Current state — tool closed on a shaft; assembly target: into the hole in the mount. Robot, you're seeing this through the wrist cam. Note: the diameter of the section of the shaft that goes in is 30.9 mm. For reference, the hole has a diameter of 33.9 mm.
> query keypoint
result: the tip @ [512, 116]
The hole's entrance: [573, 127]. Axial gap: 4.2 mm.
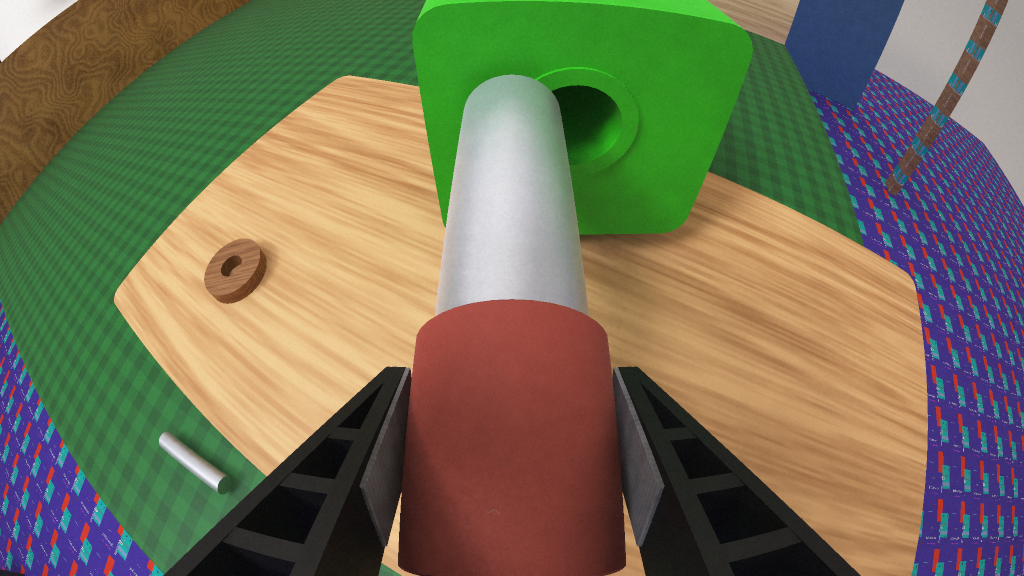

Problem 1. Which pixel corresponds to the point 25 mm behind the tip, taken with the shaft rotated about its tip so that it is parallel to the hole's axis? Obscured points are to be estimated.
[516, 165]

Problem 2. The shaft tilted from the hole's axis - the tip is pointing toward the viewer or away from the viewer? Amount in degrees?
0.7° away

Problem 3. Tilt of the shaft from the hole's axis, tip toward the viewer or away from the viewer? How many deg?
0.7° away

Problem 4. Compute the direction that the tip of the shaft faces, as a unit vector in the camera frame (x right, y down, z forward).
[0.00, -0.83, 0.55]

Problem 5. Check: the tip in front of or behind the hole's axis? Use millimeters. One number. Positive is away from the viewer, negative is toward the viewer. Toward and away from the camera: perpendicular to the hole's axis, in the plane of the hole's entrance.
-12

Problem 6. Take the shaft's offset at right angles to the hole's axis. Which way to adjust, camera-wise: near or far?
Far.

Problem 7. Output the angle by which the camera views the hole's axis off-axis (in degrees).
35.8

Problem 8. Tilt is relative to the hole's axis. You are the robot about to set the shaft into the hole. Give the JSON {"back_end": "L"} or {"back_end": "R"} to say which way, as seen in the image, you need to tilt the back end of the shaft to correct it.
{"back_end": "R"}

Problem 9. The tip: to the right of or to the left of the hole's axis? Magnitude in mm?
19 mm left

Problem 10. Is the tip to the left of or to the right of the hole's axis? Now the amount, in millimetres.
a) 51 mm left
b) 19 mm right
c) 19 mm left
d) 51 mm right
c

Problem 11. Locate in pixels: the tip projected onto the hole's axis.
[575, 134]

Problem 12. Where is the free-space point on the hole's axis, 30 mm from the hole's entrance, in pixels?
[589, 185]

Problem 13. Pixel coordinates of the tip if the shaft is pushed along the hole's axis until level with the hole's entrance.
[511, 110]

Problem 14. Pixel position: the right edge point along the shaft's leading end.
[559, 109]

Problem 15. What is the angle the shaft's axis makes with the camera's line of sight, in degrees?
32.6
